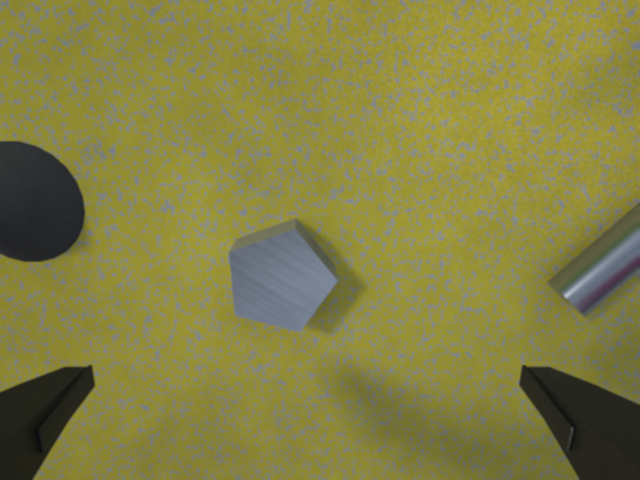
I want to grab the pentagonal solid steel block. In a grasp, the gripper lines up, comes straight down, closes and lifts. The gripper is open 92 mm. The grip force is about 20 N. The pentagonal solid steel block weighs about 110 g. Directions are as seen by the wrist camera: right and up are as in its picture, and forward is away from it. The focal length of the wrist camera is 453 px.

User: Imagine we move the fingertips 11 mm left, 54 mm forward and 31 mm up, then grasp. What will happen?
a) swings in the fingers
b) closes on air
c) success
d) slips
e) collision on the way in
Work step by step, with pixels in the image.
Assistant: Open fingertips: (141, 233) and (417, 235)
Their height above the table: 12 mm
Way in: clear.
The fingers overlap it by 3 mm from their tips.
They meet a corner or a slope.
That's too steep for friction to hold.
Answer: d

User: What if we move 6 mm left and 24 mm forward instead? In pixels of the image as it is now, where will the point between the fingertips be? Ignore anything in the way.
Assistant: (290, 348)

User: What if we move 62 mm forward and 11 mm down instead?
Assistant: (313, 353)

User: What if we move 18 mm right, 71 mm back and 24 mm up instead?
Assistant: (575, 323)

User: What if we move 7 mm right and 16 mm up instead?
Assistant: (340, 303)

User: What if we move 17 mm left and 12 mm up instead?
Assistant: (232, 319)

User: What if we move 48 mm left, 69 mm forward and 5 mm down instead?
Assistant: (181, 333)

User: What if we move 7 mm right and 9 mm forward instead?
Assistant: (338, 363)

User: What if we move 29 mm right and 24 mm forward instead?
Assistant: (420, 348)
